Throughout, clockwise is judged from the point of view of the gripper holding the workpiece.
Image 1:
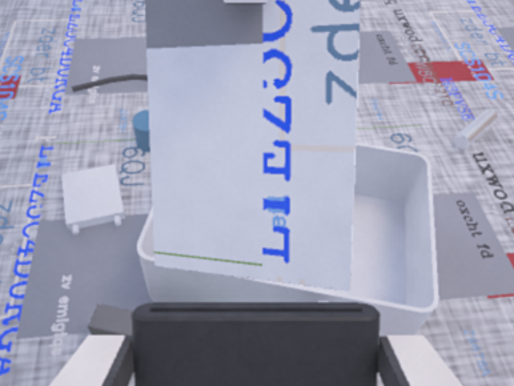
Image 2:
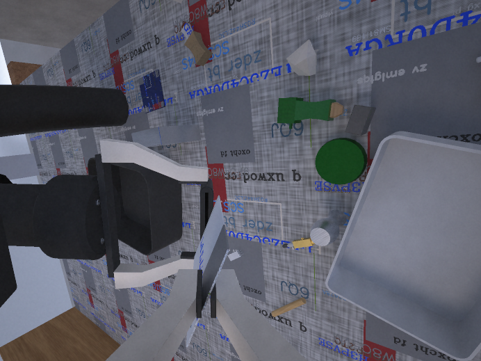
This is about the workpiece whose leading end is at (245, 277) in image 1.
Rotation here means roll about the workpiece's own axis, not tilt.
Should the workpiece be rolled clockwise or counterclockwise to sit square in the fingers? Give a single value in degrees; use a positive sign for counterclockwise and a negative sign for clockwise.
20
